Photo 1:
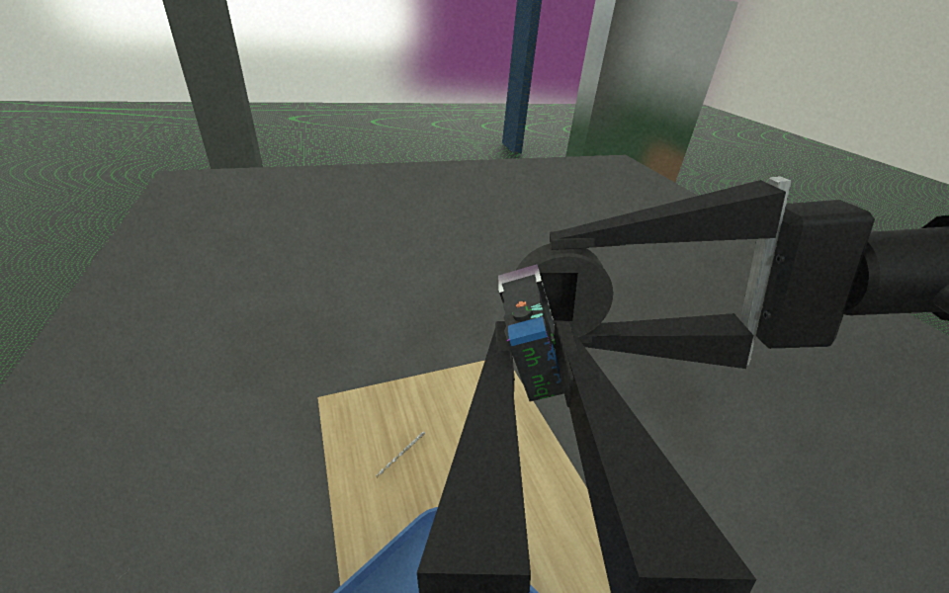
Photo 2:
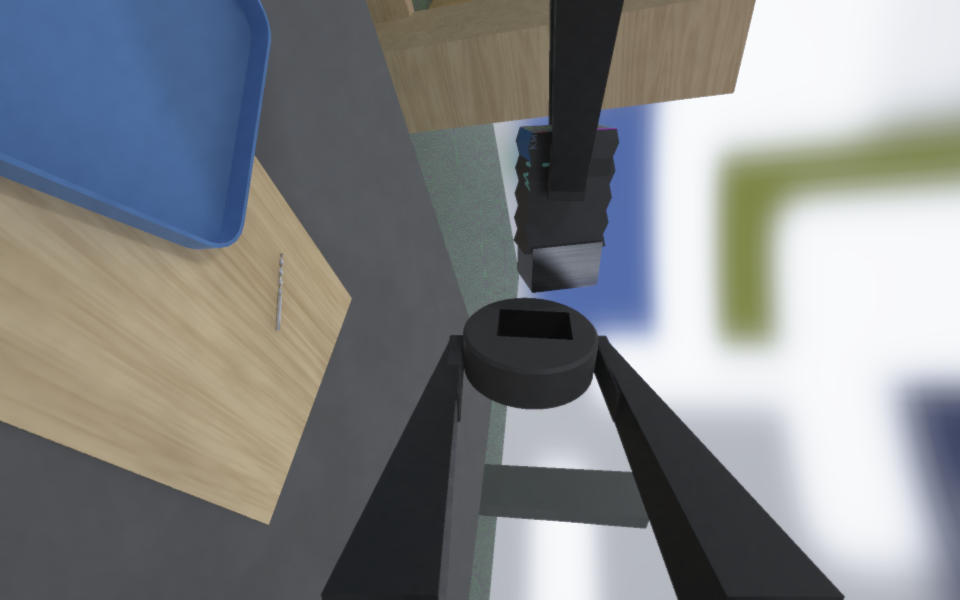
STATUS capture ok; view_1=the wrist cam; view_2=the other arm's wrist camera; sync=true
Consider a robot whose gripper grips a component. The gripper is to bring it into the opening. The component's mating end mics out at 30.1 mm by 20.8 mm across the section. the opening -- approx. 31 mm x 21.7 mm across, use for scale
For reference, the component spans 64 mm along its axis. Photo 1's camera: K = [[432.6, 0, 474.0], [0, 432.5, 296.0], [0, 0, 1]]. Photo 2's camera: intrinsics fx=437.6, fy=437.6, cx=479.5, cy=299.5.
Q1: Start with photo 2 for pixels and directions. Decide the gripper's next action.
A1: Roll the component 18.1° clockwise, as seen from its tail end. Move the component 7.7 mm left and 19.5 mm to the near side. Then guide it straight in.

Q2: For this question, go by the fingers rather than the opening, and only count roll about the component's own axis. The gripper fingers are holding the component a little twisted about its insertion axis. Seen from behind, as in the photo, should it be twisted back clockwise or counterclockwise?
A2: Clockwise

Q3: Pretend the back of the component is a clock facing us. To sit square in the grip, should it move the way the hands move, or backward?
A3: It should move the way the hands move, 18.1°.

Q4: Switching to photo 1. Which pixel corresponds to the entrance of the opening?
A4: (556, 297)

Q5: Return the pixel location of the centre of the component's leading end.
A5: (525, 293)

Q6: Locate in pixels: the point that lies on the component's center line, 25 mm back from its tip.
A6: (529, 317)

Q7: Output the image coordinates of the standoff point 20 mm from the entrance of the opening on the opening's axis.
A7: (561, 315)

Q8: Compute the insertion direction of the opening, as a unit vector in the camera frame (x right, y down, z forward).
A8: [0.02, -0.46, 0.88]

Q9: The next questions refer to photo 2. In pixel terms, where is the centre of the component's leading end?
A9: (555, 279)

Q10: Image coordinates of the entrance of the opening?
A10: (534, 323)

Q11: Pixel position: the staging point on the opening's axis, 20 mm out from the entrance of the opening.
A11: (537, 282)

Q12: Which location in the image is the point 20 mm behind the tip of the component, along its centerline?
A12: (558, 237)

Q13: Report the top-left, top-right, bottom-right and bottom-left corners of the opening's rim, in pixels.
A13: (499, 309), (569, 312), (573, 340), (496, 336)

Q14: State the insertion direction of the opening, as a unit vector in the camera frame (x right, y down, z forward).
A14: [0.00, 0.87, 0.49]

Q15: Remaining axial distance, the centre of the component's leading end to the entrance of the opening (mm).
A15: 12.2 mm

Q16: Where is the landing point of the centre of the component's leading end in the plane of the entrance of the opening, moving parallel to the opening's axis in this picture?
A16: (553, 302)

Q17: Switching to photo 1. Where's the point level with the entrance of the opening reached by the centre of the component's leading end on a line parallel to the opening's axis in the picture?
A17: (523, 283)

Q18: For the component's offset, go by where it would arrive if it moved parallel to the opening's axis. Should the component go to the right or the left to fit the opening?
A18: It should go to the right.

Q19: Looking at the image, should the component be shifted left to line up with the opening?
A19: No
